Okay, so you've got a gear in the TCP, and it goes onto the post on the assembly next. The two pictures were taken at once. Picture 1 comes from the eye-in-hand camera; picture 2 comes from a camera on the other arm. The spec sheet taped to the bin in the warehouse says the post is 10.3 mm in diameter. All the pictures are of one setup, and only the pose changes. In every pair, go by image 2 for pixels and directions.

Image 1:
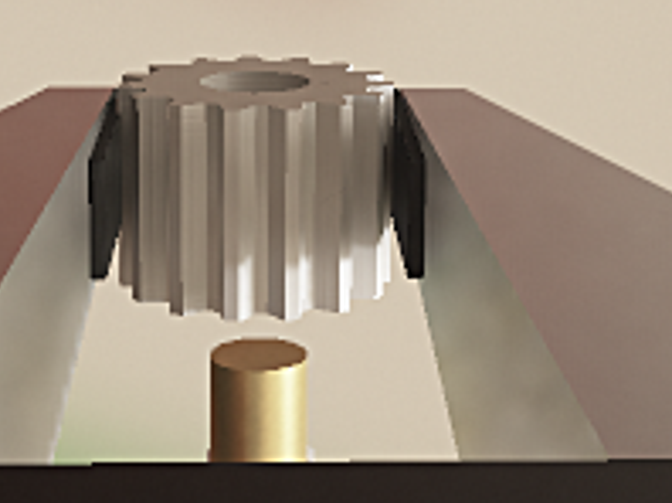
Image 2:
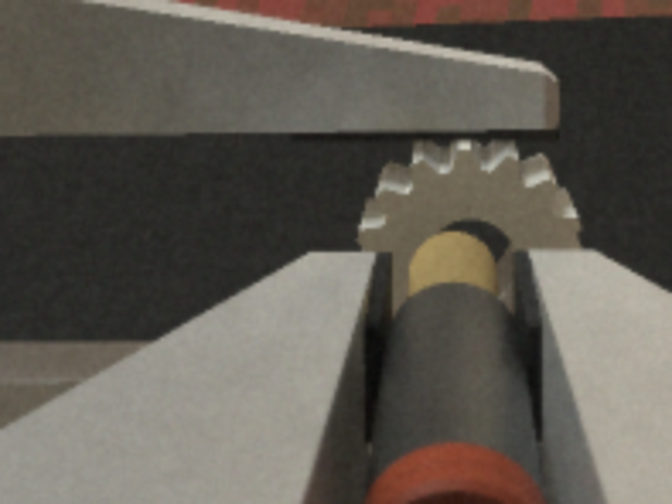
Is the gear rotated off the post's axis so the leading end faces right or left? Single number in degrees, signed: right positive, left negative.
0
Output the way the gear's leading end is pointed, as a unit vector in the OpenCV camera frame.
[0.04, 0.21, -0.98]
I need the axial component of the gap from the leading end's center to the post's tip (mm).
8 mm

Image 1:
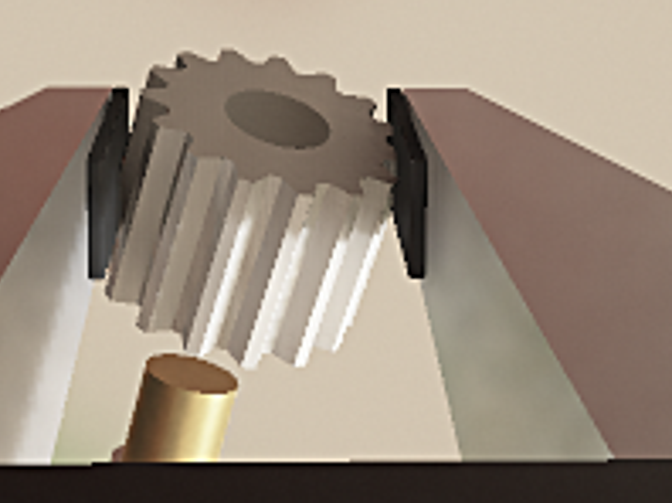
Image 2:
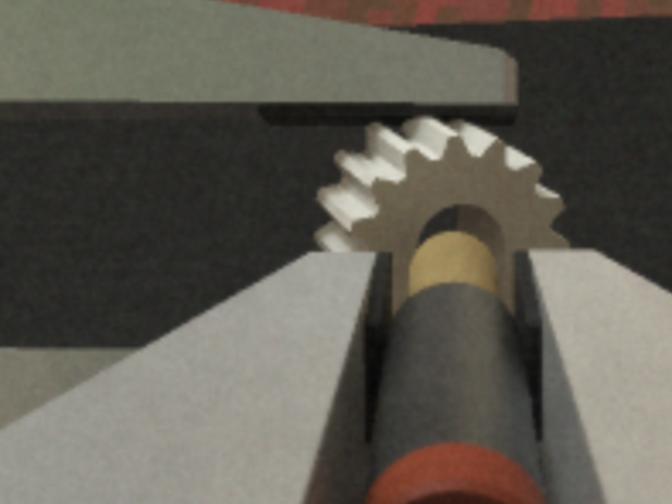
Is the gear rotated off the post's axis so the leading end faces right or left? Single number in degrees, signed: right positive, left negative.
15
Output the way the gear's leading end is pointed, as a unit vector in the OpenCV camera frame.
[0.30, 0.23, -0.93]
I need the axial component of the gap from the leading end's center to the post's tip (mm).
10 mm

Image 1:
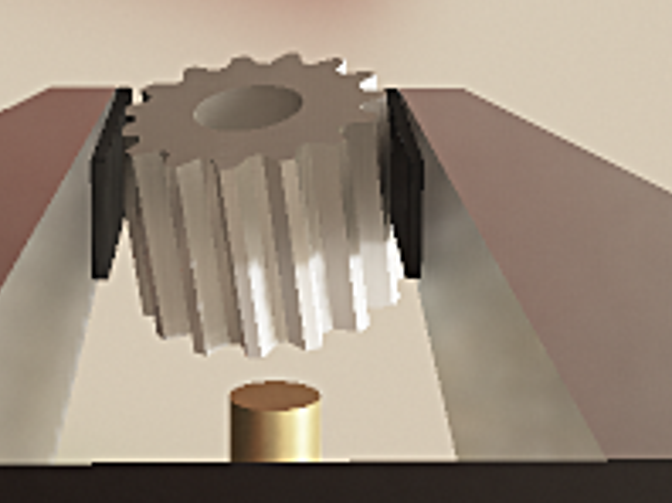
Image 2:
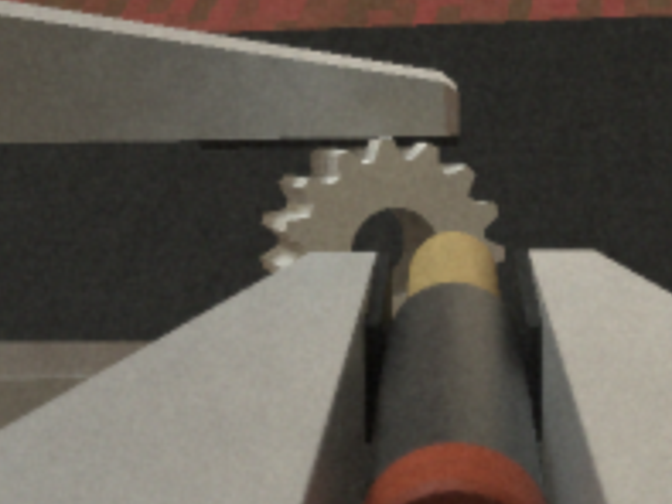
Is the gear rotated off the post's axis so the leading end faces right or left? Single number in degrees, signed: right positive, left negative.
14
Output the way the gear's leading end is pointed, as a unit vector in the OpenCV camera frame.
[0.28, 0.08, -0.96]
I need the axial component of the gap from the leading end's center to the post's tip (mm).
15 mm
